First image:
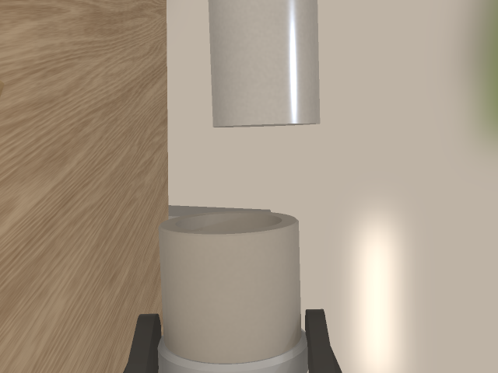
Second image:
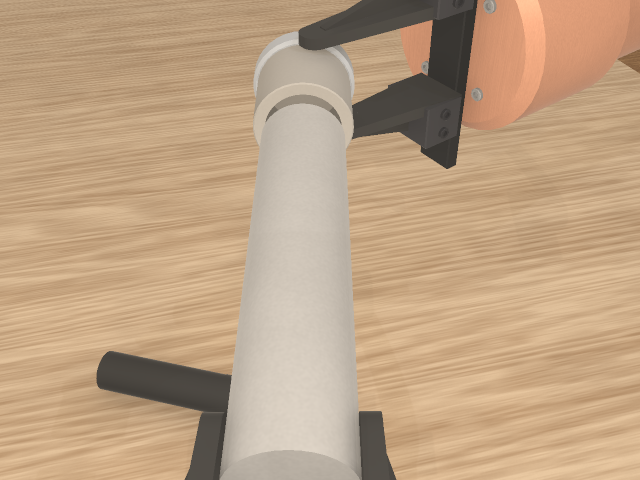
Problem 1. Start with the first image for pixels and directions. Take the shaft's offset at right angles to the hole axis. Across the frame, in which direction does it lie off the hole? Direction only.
right
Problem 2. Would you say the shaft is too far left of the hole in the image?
No
